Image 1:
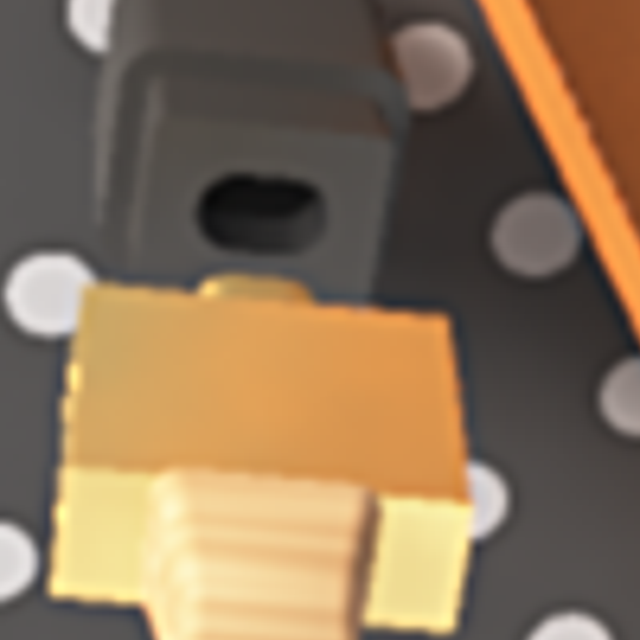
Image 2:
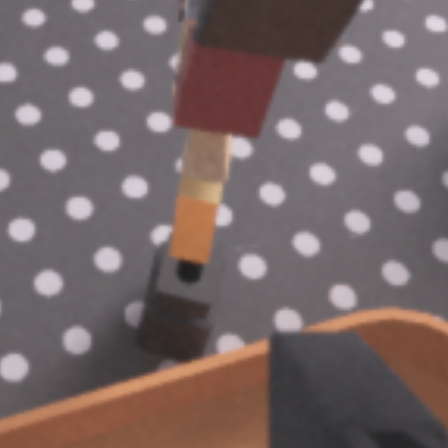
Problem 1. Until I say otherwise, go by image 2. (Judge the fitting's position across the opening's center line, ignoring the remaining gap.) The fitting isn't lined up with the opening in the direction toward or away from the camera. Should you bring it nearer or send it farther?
Nearer
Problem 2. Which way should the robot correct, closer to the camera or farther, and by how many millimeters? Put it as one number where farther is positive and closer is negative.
-1.0 mm
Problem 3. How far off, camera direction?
1.0 mm too far from the camera.
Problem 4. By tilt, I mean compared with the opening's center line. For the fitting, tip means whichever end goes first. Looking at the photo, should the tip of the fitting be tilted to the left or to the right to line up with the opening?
To the left.
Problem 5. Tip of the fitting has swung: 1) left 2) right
2
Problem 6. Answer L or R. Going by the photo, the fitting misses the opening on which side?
L
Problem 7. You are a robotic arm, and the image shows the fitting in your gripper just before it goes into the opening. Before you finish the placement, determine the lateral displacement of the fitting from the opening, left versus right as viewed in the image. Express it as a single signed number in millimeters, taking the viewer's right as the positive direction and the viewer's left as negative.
-1.3 mm
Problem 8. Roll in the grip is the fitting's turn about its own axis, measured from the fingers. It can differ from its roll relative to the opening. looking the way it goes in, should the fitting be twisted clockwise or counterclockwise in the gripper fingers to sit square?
counterclockwise
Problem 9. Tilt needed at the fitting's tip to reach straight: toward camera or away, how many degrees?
Away, 3°
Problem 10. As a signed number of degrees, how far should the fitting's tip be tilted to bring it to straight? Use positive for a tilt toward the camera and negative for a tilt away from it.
-3°
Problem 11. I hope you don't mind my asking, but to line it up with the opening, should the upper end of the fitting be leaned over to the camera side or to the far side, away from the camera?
Camera side
